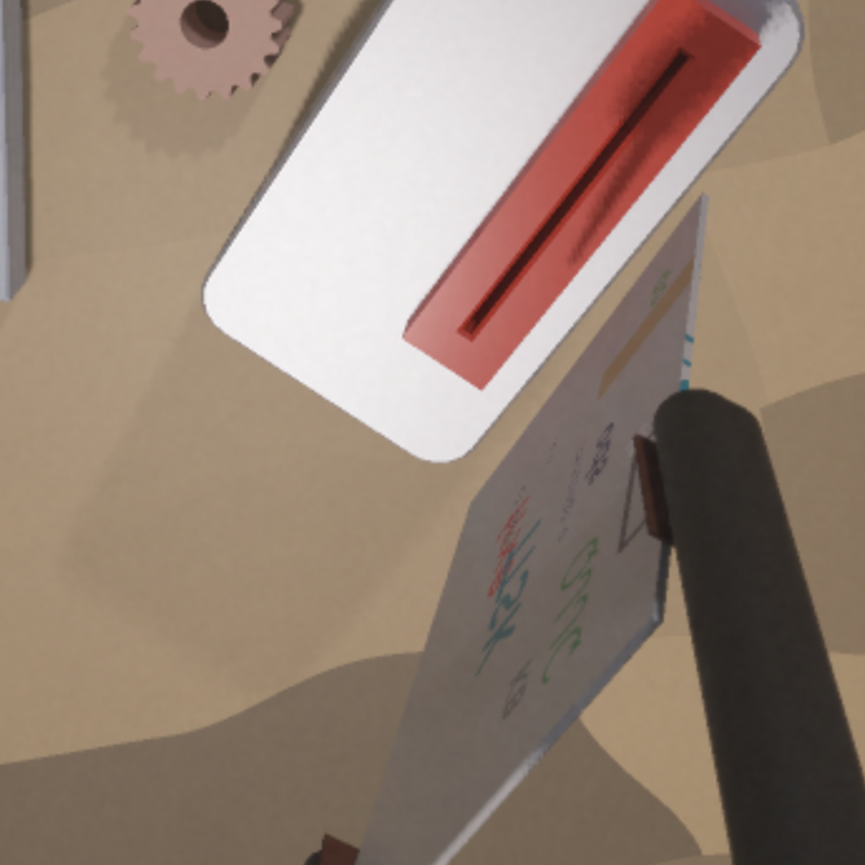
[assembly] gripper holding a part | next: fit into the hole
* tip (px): x=581, y=359
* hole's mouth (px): x=569, y=202
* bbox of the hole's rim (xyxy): [464, 56, 686, 333]
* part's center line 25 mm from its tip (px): x=558, y=457
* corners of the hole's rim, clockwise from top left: x=676, y=56, x=686, y=63, x=473, y=333, x=464, y=327
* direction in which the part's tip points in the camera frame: [0.29, -0.43, 0.86]
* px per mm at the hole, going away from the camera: 6.2
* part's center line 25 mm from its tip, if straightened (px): x=575, y=456
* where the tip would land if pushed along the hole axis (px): x=590, y=232
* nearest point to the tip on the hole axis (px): x=557, y=323
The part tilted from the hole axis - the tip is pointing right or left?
right
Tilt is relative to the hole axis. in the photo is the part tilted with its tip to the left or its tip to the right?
right
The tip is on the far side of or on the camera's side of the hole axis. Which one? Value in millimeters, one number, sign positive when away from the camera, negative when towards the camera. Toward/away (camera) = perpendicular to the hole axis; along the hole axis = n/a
4.7
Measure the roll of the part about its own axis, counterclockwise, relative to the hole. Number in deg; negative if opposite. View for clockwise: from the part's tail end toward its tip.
4
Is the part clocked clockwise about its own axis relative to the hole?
no
